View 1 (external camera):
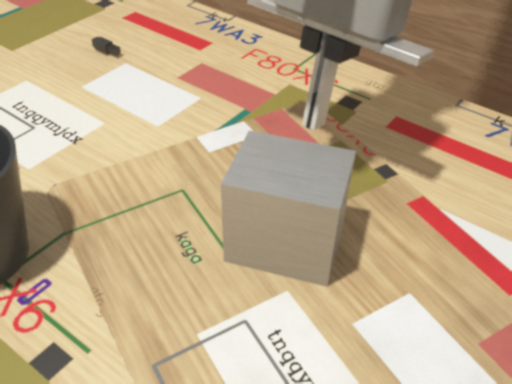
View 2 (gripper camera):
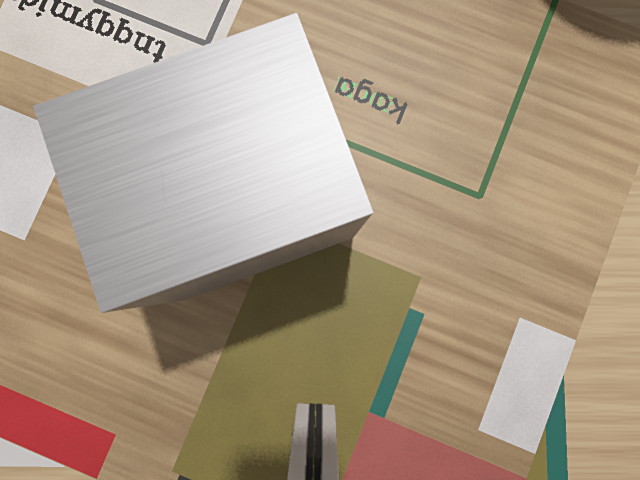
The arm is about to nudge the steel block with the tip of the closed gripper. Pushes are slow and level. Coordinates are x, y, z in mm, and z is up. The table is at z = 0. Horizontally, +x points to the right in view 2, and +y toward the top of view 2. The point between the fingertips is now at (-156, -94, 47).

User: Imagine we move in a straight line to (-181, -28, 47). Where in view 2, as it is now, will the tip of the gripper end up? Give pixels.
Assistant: (230, 195)

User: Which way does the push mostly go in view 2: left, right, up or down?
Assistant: up

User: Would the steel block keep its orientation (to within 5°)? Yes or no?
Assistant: Yes

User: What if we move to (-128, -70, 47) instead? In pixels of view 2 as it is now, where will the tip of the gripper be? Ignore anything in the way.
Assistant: (412, 340)

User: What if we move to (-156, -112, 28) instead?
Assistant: (315, 467)
